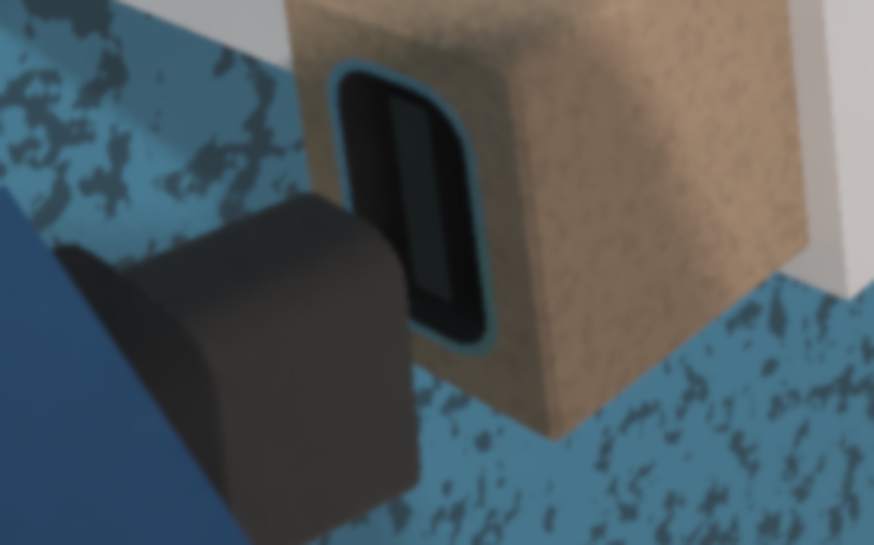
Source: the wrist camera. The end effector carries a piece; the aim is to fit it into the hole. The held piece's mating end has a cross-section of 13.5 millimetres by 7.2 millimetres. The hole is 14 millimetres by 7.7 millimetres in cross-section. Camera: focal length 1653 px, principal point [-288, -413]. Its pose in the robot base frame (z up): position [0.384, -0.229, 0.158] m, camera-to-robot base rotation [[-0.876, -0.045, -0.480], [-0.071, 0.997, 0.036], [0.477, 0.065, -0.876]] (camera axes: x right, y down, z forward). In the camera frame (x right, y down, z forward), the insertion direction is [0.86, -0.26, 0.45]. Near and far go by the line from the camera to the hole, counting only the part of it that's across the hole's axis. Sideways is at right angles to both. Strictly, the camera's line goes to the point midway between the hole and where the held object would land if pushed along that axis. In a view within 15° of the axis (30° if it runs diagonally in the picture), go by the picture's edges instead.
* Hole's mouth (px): [410, 205]
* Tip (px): [358, 336]
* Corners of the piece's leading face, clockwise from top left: [290, 173], [406, 240], [429, 509], [315, 423]
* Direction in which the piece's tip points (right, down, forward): [0.91, -0.19, 0.37]
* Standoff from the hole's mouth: 7.6 mm
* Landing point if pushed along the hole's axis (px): [463, 265]
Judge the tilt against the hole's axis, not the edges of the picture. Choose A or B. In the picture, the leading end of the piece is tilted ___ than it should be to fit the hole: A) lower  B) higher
A
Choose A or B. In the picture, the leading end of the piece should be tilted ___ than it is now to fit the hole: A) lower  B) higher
B
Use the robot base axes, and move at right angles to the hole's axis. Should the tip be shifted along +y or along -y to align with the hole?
-y
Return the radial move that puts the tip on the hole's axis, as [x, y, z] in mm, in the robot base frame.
[0.6, -2.0, -2.8]
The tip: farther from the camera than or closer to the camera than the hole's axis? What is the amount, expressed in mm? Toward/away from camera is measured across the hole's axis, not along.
Closer, 0.5 mm
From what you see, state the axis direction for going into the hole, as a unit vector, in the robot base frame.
[-0.95, -0.30, 0.00]
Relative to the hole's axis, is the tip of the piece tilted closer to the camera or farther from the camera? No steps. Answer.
Closer
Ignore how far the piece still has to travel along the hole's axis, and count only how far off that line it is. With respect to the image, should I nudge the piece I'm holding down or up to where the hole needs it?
up
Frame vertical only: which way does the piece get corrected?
Toward the top
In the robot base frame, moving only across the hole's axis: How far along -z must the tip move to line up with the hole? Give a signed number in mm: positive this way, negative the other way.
2.8
